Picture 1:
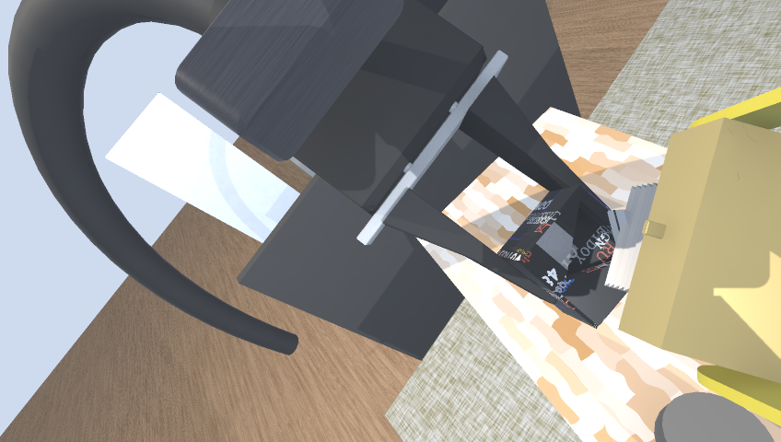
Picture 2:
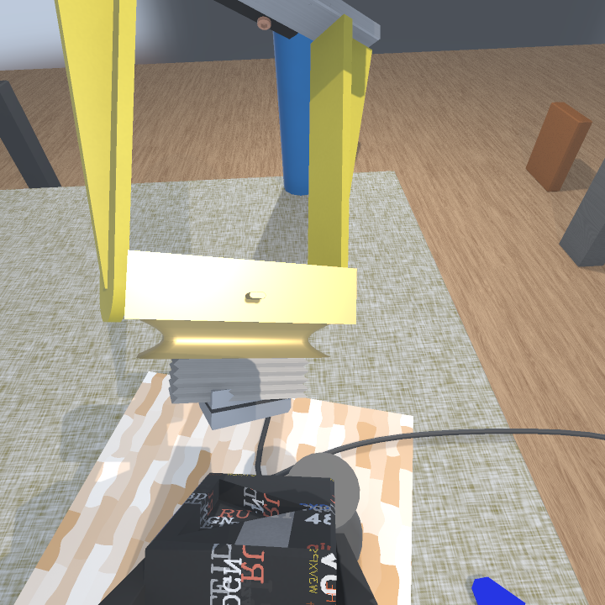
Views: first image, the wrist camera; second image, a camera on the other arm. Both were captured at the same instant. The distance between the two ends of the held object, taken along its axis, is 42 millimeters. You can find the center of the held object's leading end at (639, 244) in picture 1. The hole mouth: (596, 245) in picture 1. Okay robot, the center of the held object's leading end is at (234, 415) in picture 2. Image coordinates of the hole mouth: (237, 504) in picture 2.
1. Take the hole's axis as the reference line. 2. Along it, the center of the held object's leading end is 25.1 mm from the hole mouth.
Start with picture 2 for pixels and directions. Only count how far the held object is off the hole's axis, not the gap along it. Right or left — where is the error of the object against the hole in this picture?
Left
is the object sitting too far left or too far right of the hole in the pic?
too far left
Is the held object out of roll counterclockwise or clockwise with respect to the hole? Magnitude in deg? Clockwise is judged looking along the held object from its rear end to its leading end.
Counterclockwise, 25°
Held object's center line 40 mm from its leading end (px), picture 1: (757, 253)
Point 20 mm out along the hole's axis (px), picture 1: (628, 248)
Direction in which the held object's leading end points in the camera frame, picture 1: [0.01, 0.02, 1.00]
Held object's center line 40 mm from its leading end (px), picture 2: (238, 277)
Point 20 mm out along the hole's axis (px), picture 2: (239, 433)
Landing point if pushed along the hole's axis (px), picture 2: (231, 505)
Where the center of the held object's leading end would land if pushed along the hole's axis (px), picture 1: (596, 241)
